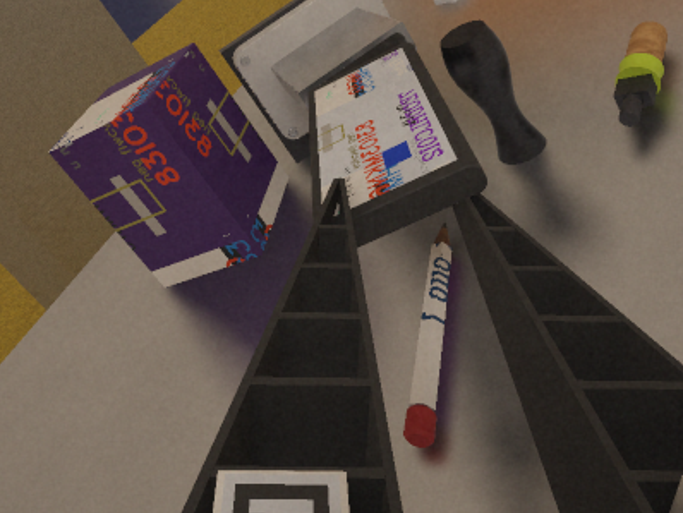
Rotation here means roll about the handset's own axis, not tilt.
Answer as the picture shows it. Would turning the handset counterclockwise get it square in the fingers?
No
